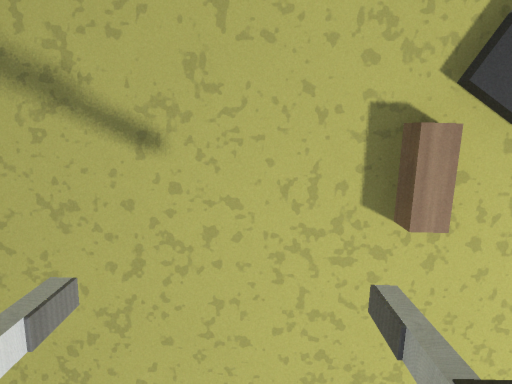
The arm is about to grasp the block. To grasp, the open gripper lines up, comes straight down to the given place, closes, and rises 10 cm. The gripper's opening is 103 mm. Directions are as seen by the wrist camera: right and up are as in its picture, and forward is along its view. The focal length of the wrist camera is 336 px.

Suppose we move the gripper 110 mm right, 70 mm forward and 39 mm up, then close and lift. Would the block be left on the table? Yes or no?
No

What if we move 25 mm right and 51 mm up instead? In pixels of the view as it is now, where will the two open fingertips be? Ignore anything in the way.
(149, 147) and (439, 154)

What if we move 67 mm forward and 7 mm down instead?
(142, 267) and (328, 272)
